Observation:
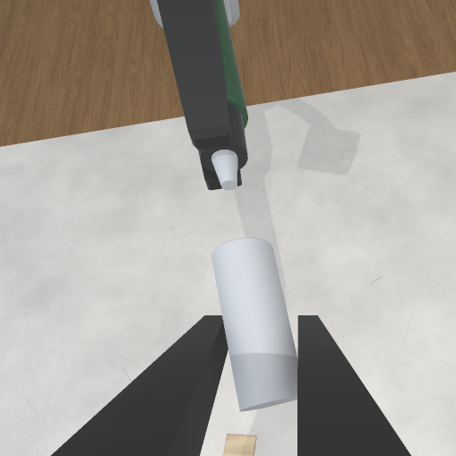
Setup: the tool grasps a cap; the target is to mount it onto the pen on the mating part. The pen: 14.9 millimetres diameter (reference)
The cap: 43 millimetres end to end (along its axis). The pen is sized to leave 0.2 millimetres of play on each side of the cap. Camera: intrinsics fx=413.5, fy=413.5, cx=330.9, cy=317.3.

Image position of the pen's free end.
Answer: (229, 185)
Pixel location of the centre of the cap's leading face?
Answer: (242, 251)
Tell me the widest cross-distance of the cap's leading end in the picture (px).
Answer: 62 px
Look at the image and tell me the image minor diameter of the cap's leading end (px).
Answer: 26 px
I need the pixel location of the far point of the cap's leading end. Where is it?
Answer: (244, 263)
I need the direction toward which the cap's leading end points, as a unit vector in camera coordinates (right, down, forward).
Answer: [-0.23, -0.94, 0.23]
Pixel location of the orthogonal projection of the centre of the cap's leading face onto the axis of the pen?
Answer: (239, 241)
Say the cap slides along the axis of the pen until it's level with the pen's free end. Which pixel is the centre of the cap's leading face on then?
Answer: (232, 197)
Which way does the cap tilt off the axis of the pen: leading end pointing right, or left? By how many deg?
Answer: left, 1°
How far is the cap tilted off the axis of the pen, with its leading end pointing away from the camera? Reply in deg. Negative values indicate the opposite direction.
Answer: -3
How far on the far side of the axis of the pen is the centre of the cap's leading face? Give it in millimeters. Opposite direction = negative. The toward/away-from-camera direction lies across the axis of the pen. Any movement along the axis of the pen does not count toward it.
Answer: 5.8
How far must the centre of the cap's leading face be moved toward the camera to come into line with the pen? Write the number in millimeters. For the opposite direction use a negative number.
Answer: 5.8
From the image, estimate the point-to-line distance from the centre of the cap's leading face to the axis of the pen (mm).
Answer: 5.8 mm
